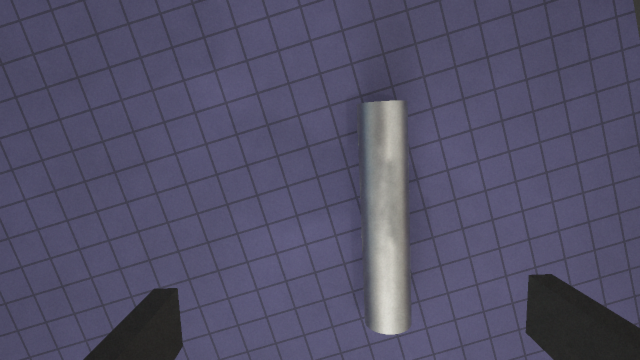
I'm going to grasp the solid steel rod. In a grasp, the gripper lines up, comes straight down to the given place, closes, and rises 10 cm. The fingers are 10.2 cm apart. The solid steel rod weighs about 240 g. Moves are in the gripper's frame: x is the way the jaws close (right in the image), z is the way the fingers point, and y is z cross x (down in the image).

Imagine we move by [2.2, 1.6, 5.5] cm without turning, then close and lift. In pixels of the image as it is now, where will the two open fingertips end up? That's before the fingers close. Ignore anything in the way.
[277, 284] and [500, 275]

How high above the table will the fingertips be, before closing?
0.4 cm

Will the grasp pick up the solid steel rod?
Yes

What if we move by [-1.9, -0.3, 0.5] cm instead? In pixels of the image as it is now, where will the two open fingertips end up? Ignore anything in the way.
[123, 299] and [455, 287]

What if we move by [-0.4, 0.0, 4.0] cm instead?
[206, 264] and [456, 255]

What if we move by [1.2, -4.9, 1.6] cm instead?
[225, 143] and [541, 133]

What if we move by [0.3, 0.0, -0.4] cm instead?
[187, 322] and [545, 309]
